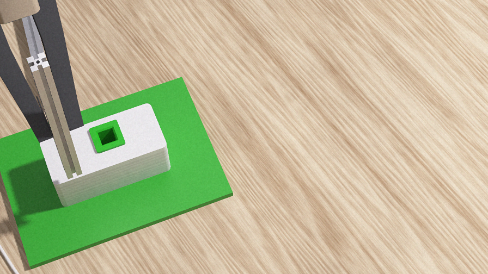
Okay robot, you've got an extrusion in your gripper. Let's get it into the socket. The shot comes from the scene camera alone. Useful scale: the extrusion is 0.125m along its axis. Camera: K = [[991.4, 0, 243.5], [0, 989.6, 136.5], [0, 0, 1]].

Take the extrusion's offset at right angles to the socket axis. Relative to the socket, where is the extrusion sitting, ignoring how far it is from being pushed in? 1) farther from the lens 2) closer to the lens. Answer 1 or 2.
2

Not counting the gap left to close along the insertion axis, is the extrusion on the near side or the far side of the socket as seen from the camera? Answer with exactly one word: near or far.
near

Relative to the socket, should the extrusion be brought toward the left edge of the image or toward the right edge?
It should be brought toward the right edge.

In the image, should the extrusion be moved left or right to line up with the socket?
Right

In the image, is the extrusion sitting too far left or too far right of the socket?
Left
